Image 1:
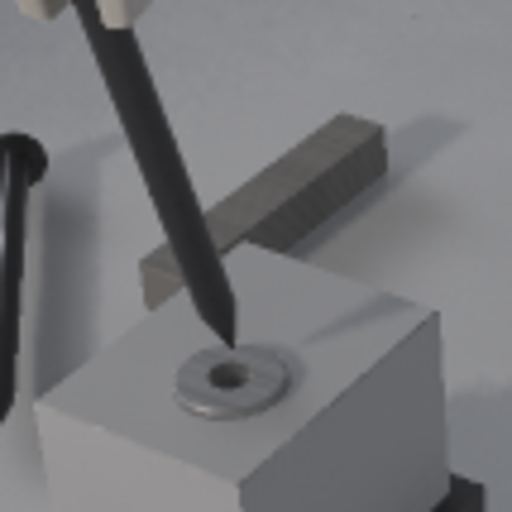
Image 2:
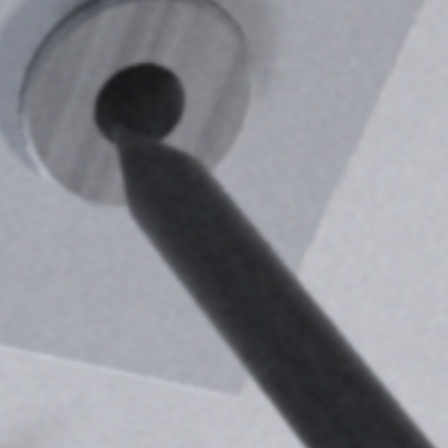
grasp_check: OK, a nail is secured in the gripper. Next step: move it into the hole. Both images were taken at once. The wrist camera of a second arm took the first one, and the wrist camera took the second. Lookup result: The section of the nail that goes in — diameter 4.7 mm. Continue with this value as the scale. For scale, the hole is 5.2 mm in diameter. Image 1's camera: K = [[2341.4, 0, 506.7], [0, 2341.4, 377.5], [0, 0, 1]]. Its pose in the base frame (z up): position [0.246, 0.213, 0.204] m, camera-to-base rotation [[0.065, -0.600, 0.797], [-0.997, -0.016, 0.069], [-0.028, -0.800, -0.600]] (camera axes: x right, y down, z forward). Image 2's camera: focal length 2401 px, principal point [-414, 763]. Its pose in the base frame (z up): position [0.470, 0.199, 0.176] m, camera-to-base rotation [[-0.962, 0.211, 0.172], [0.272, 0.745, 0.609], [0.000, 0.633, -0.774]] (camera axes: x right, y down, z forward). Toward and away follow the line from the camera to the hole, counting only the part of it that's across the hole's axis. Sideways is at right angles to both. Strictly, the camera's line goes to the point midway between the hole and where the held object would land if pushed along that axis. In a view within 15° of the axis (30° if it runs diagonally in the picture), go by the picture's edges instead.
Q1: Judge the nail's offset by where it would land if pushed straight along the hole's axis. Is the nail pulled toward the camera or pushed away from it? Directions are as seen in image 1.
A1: pushed

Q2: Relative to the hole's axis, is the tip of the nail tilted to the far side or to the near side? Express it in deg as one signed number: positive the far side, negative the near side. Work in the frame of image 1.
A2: 9

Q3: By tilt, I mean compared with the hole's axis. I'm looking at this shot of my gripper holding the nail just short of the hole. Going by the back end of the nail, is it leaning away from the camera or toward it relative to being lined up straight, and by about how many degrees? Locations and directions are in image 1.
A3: Toward the camera, 9°

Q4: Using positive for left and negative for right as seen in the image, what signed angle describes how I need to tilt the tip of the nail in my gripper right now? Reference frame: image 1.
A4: 10°

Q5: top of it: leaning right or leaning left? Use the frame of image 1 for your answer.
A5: left
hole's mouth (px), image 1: [229, 375]
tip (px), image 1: [232, 347]
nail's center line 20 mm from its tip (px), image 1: [183, 221]
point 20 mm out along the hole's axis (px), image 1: [211, 227]
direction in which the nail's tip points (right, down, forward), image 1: [0.18, 0.66, 0.73]
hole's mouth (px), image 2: [139, 106]
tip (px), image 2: [118, 129]
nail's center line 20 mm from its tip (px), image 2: [271, 323]
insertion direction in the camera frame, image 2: [0.00, -0.63, 0.77]
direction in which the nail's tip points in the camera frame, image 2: [-0.23, -0.67, 0.70]
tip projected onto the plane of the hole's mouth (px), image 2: [110, 107]
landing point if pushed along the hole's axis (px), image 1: [235, 367]
